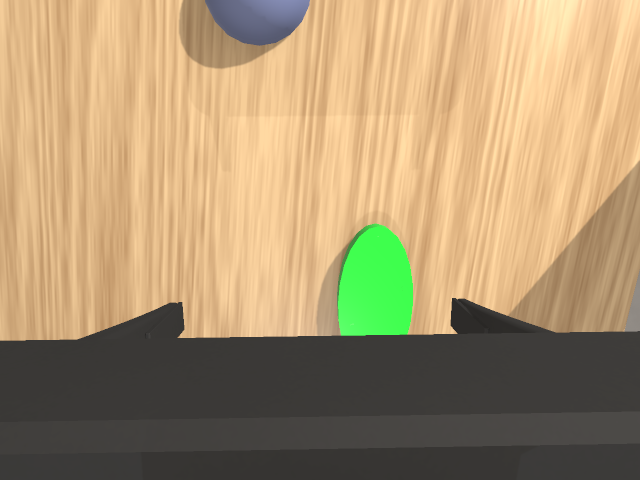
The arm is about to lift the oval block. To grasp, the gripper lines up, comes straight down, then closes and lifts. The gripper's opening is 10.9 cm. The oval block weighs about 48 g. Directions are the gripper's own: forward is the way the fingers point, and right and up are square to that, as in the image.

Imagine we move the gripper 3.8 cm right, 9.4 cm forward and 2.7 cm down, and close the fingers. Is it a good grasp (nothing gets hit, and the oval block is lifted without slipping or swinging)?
Yes.
